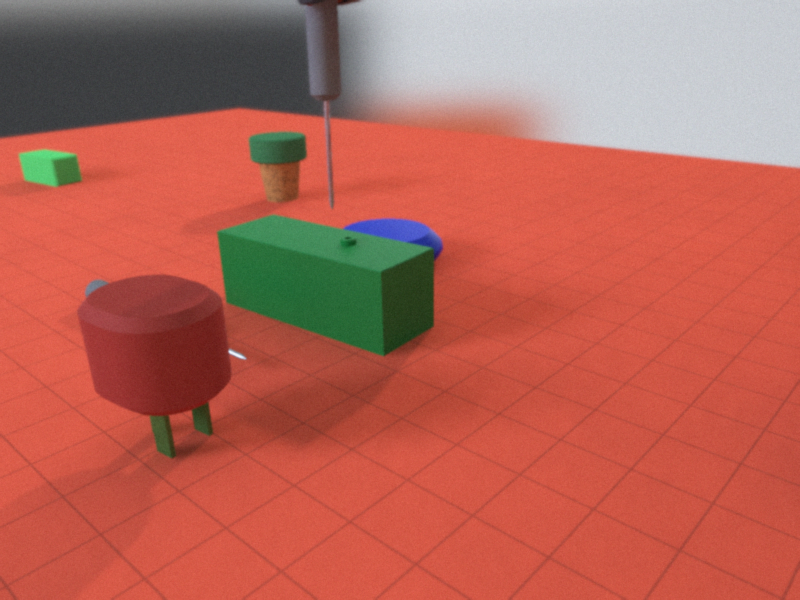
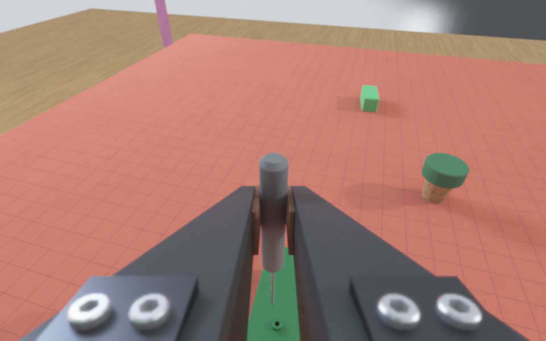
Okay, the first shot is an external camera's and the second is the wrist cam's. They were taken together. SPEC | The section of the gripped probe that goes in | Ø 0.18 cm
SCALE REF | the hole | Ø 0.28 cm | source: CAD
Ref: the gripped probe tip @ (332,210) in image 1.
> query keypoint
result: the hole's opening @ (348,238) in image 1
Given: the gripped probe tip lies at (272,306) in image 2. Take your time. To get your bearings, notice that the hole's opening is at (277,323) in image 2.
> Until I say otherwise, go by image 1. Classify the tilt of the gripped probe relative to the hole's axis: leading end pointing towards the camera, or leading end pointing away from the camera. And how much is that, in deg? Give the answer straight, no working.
0 degrees
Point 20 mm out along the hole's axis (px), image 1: (345,184)
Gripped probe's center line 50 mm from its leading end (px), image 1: (324,63)
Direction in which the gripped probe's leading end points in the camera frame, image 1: [0.02, 0.92, 0.38]
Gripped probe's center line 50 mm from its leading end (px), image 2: (272,250)
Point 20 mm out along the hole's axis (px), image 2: (277,305)
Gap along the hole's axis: 10.9 mm
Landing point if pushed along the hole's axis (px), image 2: (272,315)
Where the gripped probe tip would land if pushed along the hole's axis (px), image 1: (334,238)
